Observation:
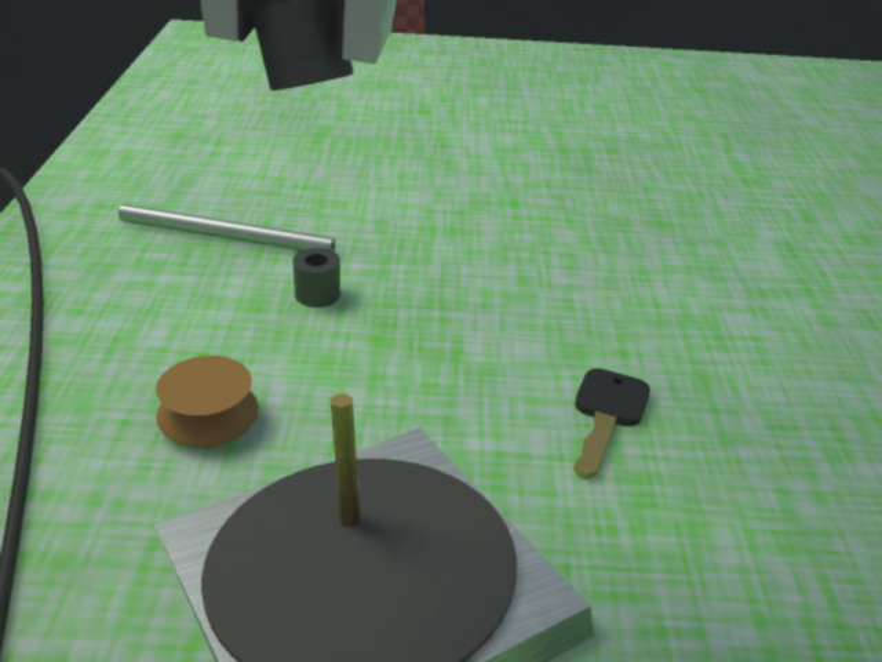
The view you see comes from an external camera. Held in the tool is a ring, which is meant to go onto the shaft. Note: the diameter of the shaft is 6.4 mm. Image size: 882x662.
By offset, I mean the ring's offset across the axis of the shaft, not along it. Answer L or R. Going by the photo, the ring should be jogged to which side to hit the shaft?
R

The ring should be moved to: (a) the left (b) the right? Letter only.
b

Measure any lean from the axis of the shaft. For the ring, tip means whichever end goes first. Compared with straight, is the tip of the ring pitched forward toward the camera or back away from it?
The tip is pitched forward toward the camera.

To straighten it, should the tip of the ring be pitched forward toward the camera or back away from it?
The tip should be pitched back away from the camera.

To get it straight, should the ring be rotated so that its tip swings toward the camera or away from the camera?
Away from the camera

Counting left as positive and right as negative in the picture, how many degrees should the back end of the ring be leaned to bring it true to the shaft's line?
-9°

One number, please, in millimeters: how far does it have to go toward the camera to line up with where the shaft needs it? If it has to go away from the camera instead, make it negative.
+1.6 mm
